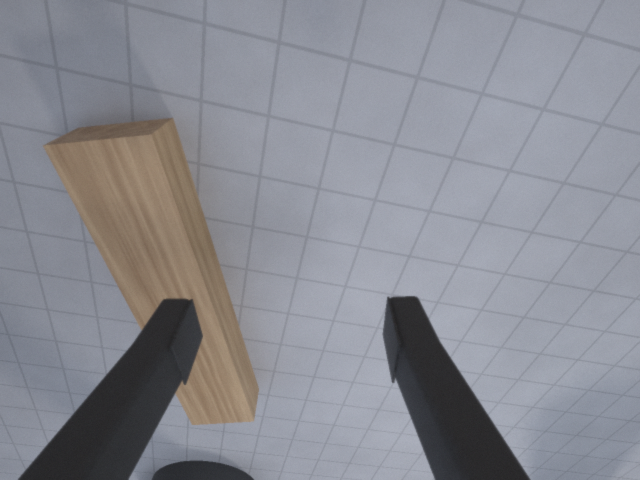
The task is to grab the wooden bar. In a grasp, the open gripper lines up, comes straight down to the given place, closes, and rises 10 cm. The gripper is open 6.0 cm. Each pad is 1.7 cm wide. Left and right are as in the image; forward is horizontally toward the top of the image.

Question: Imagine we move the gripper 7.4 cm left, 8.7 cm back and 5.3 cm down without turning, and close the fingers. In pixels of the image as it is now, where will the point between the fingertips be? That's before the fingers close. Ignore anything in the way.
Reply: [177, 358]

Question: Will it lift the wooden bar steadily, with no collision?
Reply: No.

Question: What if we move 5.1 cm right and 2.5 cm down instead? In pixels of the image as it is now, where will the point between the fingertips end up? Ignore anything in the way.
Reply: [430, 268]

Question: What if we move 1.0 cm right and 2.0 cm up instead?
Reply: [324, 369]
